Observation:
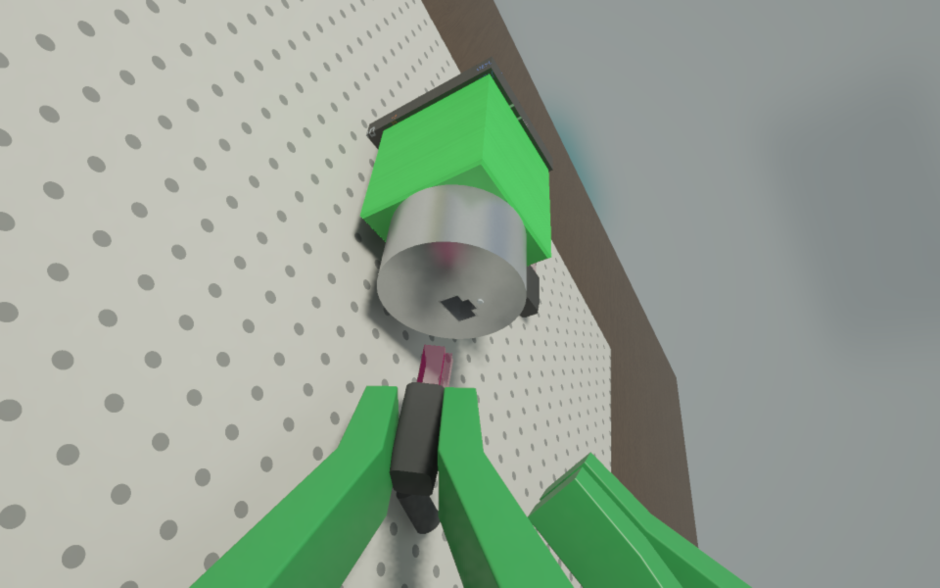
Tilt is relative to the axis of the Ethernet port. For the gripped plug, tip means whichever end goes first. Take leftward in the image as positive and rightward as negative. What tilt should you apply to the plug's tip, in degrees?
3°
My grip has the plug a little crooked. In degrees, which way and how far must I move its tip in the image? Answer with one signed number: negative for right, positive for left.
3°
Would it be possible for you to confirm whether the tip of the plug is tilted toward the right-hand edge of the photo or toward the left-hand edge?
It is tilted toward the right-hand edge.
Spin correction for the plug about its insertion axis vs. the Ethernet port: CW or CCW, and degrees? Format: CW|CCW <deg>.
CCW 32
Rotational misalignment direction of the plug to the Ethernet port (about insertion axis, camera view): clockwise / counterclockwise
clockwise
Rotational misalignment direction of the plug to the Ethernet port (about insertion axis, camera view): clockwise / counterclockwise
clockwise
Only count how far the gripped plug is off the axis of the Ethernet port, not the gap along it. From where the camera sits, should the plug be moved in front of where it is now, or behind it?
in front
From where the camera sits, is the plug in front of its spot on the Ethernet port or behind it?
behind
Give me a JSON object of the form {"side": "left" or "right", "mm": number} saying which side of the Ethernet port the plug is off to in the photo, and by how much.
{"side": "left", "mm": 6}
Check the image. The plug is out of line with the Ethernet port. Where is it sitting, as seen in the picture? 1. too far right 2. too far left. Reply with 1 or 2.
2
